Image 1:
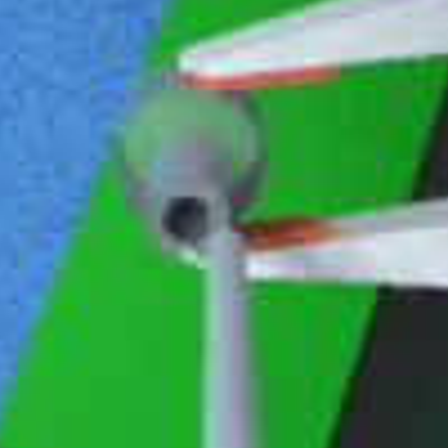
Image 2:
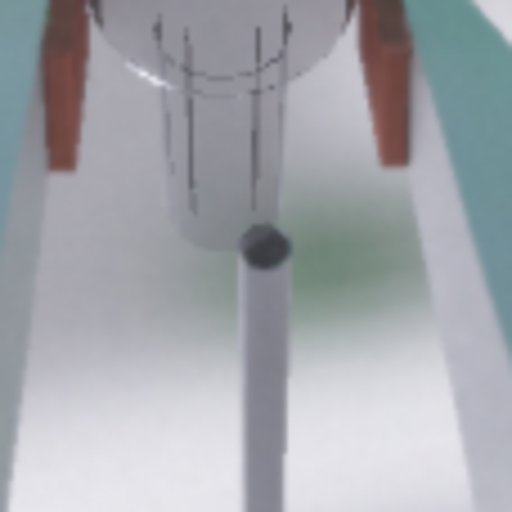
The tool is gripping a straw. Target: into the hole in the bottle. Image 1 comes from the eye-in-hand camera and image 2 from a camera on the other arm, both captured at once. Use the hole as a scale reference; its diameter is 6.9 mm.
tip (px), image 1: [225, 248]
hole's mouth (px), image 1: [187, 220]
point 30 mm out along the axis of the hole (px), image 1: [185, 277]
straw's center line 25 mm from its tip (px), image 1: [227, 299]
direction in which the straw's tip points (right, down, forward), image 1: [0.01, -0.36, 0.93]
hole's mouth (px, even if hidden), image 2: [223, 201]
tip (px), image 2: [265, 247]
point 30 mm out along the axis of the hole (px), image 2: [224, 337]
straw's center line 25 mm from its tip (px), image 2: [264, 359]
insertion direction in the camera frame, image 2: [-0.03, -0.65, -0.76]
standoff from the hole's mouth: 0.2 mm
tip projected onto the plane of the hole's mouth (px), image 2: [265, 246]
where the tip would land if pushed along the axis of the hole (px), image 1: [225, 248]
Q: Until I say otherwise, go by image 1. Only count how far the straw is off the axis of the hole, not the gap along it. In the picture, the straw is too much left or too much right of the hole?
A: Too much right
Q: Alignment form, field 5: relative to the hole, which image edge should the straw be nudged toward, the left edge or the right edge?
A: Left edge
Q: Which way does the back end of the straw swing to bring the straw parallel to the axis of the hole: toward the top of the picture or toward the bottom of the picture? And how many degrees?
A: 1° up
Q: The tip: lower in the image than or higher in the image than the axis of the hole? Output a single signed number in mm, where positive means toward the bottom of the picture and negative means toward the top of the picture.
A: 4.0
